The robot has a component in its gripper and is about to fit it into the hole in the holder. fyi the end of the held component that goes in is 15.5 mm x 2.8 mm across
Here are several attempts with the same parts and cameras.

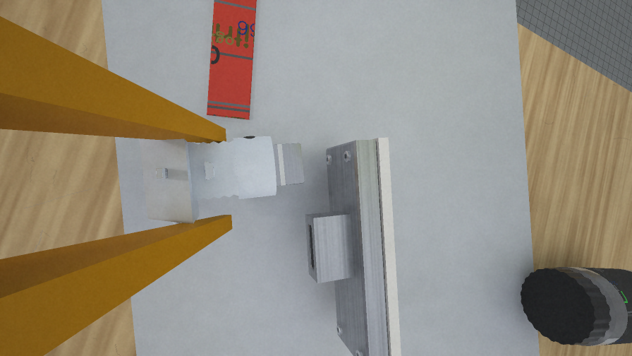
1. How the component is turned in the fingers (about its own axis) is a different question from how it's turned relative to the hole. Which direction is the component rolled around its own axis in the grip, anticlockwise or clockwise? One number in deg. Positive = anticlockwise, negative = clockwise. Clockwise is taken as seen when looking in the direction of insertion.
0
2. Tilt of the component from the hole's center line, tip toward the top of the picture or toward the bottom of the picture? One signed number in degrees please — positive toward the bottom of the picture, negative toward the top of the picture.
-2
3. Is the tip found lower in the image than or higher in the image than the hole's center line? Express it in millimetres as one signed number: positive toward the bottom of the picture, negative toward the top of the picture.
-33
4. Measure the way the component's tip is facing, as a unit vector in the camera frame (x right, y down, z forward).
[0.95, -0.10, 0.30]

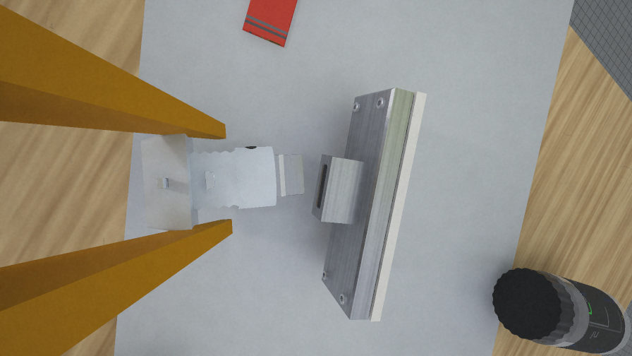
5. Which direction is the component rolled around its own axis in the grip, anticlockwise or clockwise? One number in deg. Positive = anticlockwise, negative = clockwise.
0
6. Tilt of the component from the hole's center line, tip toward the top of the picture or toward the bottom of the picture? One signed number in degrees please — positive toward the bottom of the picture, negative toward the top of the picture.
-11
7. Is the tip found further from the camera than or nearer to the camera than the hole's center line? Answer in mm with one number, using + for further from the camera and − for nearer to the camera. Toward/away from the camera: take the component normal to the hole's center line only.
3
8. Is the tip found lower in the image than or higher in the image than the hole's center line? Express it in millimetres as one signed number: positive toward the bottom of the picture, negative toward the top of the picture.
-4
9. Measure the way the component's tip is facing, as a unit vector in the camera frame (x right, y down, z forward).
[0.95, -0.07, 0.30]

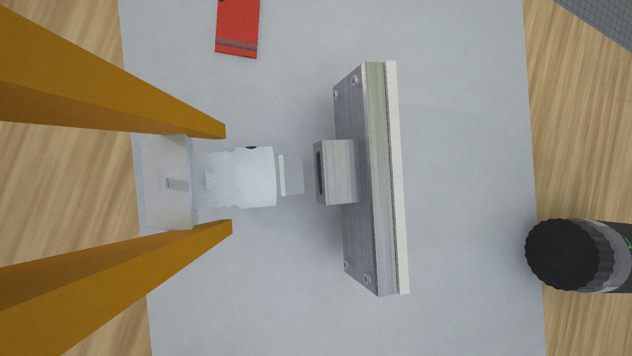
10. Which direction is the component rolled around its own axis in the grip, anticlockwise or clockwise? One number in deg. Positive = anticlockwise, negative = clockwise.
0
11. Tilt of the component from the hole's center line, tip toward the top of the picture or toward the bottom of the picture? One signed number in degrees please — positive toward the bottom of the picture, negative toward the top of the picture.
0
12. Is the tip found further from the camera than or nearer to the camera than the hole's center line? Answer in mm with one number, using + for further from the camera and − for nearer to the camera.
0
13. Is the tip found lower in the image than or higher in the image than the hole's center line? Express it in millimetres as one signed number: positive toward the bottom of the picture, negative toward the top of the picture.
0
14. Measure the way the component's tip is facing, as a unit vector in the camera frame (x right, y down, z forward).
[0.95, -0.07, 0.30]

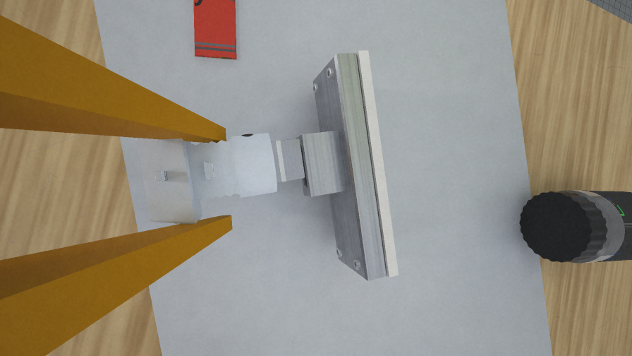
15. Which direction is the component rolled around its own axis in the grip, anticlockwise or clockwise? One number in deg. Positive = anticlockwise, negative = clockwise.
0
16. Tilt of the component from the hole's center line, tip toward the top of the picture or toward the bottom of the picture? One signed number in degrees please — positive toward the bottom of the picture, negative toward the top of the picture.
0
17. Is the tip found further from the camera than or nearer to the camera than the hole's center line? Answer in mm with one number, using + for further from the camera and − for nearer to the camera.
-6
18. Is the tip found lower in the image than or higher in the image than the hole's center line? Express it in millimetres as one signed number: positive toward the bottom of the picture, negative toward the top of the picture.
-3
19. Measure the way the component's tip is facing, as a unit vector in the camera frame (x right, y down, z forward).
[0.95, -0.15, 0.27]
